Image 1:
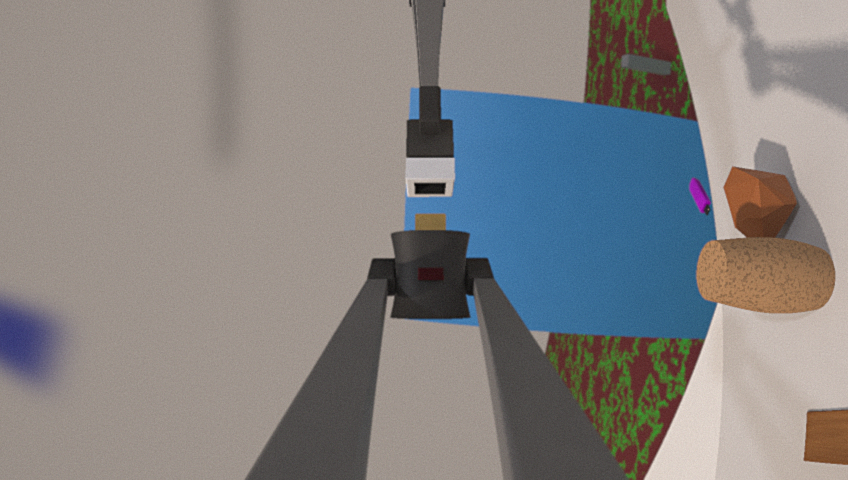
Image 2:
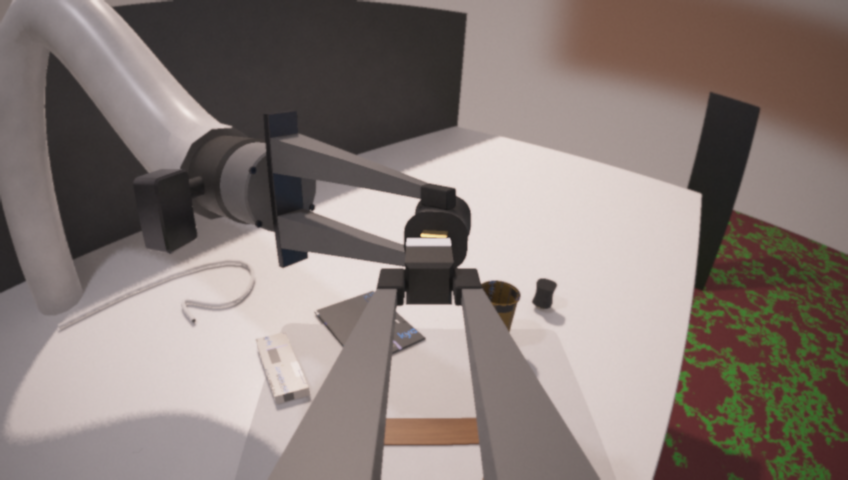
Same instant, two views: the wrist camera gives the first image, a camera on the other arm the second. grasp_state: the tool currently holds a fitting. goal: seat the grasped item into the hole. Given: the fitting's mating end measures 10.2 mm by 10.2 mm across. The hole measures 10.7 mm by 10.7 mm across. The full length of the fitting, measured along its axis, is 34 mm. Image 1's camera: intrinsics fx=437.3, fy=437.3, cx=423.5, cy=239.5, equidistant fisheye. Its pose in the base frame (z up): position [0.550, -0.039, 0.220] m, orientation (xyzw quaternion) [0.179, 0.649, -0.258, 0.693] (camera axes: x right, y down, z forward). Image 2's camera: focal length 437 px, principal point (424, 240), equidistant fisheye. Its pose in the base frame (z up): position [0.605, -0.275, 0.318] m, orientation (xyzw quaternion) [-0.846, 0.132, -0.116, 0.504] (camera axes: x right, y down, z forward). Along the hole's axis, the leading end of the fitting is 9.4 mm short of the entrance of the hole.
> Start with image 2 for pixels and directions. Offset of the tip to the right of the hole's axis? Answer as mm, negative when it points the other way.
2.1

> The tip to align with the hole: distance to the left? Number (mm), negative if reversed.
2.1

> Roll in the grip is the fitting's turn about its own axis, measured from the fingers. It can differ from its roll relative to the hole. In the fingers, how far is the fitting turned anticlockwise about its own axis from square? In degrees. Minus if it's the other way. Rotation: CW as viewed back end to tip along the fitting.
0

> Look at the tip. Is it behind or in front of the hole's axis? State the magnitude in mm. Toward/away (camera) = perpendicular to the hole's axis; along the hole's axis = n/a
Behind, 0.1 mm

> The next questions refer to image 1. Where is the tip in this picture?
(430, 216)

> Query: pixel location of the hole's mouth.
(430, 188)

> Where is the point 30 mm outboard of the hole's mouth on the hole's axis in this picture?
(430, 274)

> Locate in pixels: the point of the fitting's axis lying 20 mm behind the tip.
(430, 275)

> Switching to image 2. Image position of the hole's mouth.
(428, 257)

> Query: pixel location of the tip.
(433, 248)

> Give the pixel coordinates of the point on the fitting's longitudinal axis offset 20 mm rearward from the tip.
(439, 231)

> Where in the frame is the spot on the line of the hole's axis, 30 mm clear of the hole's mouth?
(427, 230)

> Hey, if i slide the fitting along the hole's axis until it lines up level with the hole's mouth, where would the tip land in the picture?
(433, 257)

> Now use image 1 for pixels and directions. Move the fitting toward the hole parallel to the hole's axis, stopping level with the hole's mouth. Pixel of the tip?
(430, 190)
